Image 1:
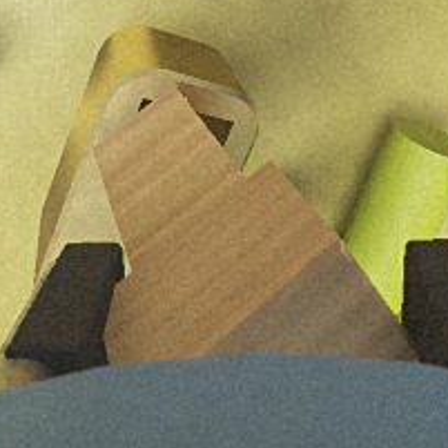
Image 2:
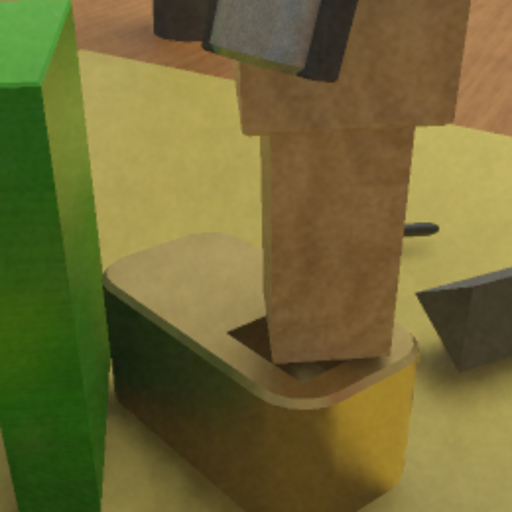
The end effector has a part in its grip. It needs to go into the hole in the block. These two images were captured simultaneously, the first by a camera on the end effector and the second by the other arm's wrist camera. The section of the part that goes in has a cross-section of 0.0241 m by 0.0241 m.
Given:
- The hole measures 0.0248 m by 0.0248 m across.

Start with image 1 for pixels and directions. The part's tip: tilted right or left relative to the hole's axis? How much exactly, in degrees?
7.4° left

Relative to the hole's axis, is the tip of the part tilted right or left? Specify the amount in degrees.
7.4° left

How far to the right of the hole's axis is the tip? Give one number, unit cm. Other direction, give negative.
-0.24

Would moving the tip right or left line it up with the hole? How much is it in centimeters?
0.24 cm right

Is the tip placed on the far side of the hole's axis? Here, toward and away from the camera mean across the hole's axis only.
No

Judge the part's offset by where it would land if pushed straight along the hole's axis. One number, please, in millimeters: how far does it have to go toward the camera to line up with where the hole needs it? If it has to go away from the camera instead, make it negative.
-3.3 mm

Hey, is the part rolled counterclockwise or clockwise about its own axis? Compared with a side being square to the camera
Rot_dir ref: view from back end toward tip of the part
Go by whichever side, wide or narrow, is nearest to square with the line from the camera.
Counterclockwise

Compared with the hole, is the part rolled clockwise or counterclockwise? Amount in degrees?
35.4° clockwise

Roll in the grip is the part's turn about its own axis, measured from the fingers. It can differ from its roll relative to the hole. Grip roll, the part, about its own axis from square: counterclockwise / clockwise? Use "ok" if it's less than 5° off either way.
Counterclockwise
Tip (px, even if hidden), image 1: (161, 148)
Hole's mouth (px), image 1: (172, 152)
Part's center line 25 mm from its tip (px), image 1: (190, 200)
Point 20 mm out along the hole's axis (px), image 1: (185, 197)
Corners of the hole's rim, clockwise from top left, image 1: (142, 97), (234, 121), (199, 202), (109, 184)
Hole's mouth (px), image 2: (305, 336)
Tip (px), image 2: (323, 325)
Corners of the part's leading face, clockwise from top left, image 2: (266, 297), (366, 291), (386, 356), (276, 363)
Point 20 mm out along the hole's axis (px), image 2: (309, 252)
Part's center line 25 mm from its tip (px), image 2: (327, 225)
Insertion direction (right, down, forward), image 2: [0.00, 0.83, 0.56]
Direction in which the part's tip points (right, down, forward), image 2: [0.02, 0.75, 0.66]
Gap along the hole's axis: 0.20 cm
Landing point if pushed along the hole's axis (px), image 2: (323, 333)
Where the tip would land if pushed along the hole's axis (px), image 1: (160, 144)

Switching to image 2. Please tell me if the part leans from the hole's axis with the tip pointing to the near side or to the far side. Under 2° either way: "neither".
Far side
